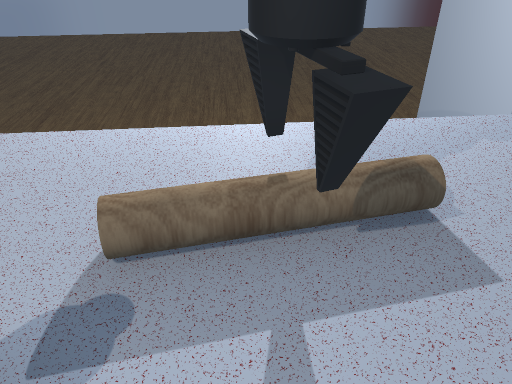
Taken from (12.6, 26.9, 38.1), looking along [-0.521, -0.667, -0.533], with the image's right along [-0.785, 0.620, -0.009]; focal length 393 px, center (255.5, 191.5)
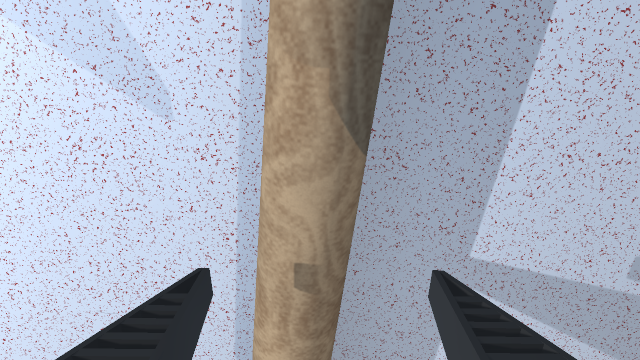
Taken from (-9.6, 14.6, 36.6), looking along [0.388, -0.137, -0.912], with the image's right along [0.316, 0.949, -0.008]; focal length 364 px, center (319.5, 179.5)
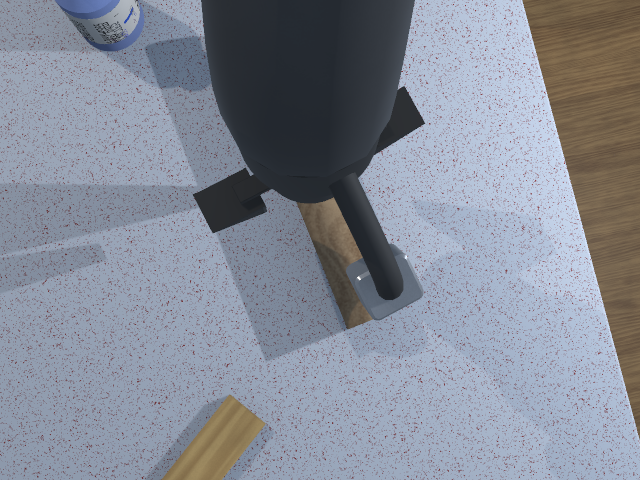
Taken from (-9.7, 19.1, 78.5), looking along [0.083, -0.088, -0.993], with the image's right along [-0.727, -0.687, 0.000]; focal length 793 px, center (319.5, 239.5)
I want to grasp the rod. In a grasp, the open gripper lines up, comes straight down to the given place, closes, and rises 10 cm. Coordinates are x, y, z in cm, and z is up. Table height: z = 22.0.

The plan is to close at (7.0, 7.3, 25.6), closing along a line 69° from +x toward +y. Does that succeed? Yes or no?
No
